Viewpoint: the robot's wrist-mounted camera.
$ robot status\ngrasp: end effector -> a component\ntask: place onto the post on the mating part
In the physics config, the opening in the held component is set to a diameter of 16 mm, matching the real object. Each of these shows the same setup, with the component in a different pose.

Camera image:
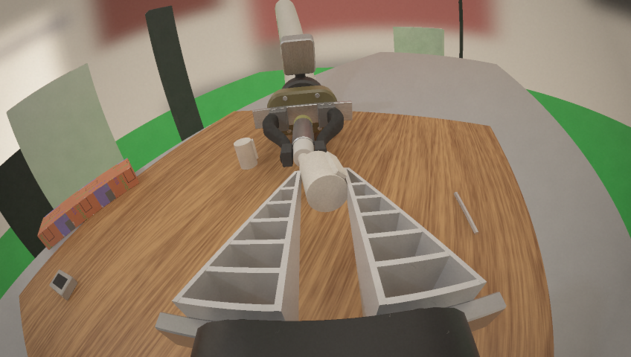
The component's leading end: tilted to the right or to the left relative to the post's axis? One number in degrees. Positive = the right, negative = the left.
-7
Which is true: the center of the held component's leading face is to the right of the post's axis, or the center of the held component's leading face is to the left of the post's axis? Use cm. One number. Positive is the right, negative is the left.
0.72
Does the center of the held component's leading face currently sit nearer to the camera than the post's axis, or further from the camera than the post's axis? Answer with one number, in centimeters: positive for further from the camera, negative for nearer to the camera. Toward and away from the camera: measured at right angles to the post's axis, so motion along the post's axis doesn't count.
-0.72
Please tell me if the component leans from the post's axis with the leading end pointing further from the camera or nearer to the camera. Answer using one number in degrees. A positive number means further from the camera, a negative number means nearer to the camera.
3
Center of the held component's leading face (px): (316, 166)

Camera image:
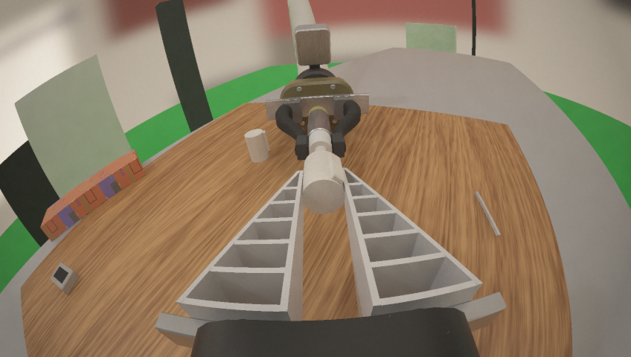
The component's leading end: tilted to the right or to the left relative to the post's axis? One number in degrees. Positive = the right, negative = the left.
0
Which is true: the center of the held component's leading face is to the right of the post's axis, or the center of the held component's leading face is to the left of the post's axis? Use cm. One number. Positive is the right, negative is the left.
0.00
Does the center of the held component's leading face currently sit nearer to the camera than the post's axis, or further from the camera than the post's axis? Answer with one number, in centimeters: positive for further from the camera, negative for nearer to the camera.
0.00
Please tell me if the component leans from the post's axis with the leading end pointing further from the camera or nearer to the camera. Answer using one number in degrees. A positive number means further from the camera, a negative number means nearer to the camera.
0
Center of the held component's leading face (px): (321, 165)

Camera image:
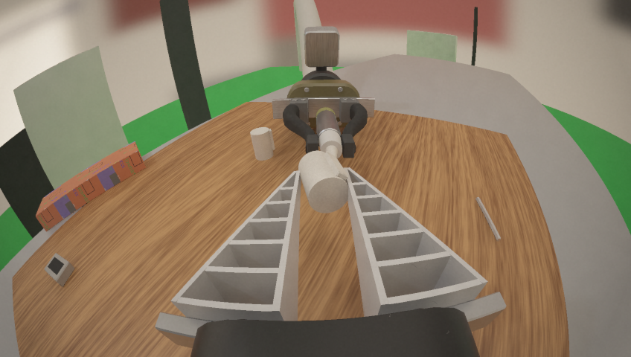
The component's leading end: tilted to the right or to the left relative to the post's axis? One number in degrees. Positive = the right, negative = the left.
-12
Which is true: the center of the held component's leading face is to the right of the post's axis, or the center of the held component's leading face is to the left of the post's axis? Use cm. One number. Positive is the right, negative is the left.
-0.97
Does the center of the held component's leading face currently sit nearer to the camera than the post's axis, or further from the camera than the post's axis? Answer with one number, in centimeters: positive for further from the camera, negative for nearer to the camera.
-0.11
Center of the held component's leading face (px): (315, 166)

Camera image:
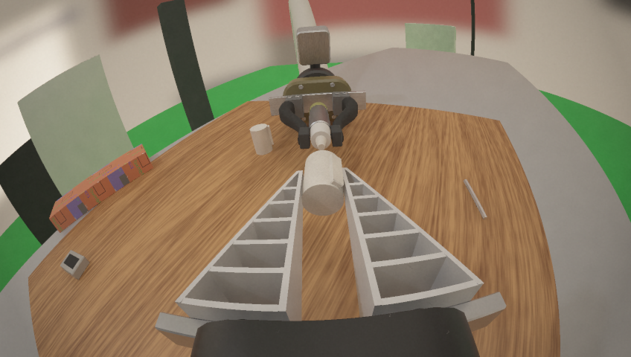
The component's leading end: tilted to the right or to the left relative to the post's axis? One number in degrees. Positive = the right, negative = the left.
3
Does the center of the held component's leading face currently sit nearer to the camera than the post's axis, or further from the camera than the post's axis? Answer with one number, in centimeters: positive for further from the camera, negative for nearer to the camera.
-0.17
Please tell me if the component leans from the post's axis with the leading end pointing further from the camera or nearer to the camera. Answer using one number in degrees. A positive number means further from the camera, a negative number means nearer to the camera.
-5
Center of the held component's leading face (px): (322, 165)

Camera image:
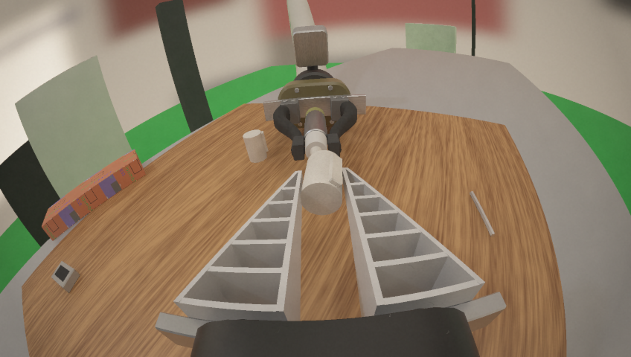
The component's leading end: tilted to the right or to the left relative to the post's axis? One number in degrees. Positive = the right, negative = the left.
6
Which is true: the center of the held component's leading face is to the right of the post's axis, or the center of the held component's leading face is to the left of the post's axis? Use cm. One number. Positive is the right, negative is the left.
0.43
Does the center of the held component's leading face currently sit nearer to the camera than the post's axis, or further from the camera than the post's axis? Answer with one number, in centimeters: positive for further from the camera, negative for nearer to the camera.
-0.18
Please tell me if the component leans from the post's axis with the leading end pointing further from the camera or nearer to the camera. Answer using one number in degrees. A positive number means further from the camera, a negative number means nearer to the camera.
-3
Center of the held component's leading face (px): (324, 165)

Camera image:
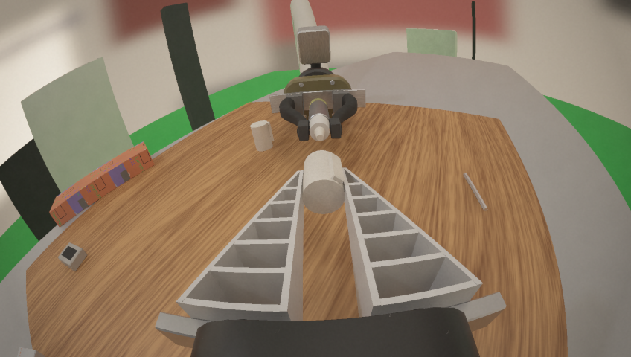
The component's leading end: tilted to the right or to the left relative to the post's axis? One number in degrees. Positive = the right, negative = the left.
0
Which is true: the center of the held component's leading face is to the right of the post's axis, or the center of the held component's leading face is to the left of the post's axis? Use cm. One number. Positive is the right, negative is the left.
0.01
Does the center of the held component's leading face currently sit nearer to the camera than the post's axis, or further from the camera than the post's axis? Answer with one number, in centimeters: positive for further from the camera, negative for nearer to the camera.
0.45
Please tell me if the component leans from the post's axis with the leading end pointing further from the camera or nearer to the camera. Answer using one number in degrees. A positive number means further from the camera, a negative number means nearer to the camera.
-1
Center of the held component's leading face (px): (321, 165)

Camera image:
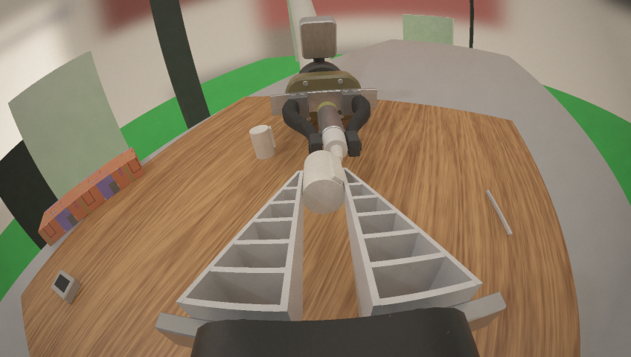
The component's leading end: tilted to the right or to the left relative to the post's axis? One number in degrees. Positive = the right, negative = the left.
1
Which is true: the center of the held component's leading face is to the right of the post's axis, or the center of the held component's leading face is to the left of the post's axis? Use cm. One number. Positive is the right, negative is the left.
-0.93
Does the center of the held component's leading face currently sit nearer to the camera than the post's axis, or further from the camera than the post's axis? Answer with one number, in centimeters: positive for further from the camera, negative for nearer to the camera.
0.10
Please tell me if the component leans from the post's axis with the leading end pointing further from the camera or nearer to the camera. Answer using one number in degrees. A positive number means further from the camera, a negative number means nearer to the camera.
2
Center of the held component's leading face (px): (321, 165)

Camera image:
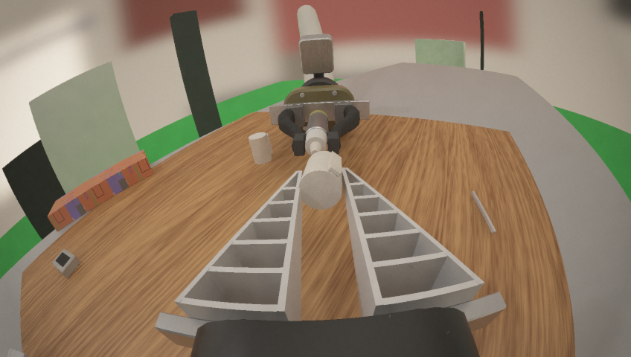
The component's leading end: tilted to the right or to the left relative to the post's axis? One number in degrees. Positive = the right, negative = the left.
4
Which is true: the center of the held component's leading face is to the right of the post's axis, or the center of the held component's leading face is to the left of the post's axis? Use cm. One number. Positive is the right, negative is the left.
0.55
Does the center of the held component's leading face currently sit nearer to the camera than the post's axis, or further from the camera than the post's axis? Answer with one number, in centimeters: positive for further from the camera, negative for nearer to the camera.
0.16
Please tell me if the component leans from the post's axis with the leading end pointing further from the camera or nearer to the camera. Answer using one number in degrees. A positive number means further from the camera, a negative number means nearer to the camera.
5
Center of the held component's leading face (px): (324, 167)
